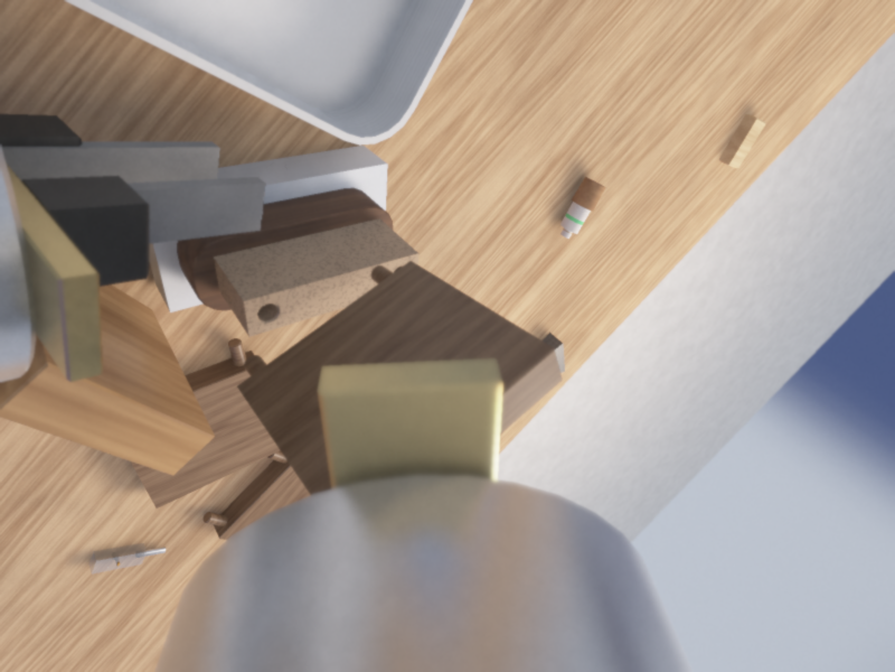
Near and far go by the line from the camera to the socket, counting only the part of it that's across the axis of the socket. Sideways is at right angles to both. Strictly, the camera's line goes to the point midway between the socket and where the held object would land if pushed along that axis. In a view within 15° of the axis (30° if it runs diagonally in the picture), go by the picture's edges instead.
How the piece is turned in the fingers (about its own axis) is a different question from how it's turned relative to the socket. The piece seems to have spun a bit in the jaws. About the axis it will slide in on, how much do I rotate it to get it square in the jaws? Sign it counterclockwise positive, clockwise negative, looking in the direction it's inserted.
-22°
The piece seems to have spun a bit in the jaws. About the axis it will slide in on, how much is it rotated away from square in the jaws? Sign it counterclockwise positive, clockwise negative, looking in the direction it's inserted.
22°
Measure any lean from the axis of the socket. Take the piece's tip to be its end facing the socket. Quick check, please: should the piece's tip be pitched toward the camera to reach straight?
Yes
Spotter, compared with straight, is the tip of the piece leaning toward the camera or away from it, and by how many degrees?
Away from the camera, 9°
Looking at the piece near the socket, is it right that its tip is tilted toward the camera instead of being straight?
No
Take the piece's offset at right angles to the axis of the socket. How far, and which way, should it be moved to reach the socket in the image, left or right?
10.0 mm right
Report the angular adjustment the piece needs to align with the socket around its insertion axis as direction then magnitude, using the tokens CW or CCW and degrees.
CW 22
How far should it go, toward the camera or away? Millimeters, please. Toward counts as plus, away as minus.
-4.2 mm
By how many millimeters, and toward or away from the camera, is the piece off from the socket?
4.2 mm toward the camera.
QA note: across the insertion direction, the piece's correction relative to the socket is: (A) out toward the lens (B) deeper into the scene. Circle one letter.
B
